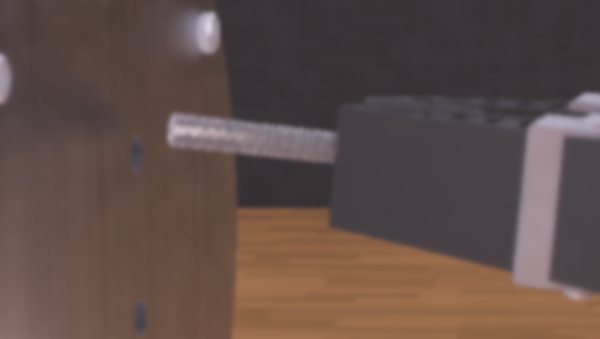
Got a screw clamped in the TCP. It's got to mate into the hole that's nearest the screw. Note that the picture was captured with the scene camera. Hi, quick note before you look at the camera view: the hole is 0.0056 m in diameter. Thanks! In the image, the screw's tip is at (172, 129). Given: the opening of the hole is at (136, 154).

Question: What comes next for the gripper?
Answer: Tilt the screw's back end 6.1° toward the top of the picture and 4.9° nearer to the camera, pivoting on its leading end. Shift the screw 0.38 cm toward the bottom of the picture and 0.18 cm nearer to the camera. Then push it straight in.
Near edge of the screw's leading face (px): (169, 129)
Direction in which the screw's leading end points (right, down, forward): [-0.95, -0.11, 0.30]
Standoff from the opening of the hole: 0.53 cm
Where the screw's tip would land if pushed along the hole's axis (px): (140, 129)
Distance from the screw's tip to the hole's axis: 0.42 cm
